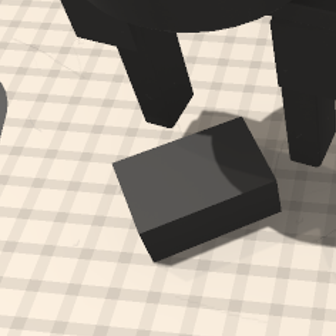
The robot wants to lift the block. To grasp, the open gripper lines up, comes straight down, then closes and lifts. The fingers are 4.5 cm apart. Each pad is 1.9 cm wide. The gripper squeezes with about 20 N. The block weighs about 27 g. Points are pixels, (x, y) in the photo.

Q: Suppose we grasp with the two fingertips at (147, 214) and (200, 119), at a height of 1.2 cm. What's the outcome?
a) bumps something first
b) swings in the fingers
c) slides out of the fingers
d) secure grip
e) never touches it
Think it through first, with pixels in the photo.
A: Way in: a finger hits the block at (156, 227).
Answer: a
